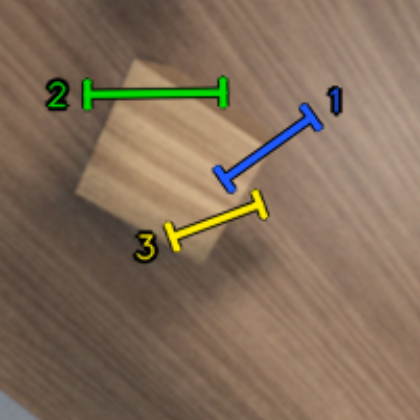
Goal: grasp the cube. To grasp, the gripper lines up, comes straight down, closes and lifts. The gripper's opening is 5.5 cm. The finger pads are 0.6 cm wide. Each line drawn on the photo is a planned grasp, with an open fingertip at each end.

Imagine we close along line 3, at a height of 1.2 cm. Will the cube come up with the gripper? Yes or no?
No
